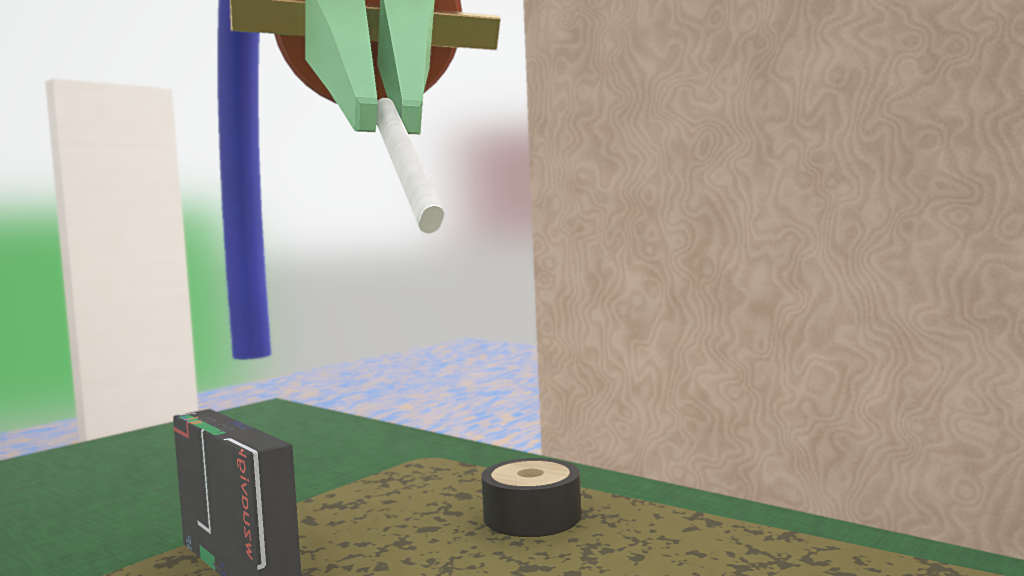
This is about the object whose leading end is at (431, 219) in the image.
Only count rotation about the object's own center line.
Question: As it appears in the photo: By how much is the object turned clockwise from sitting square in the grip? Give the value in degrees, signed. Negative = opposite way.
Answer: 13.0

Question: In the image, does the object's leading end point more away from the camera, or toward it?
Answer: Toward

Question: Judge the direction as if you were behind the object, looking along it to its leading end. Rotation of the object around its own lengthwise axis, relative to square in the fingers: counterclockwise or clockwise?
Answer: Counterclockwise
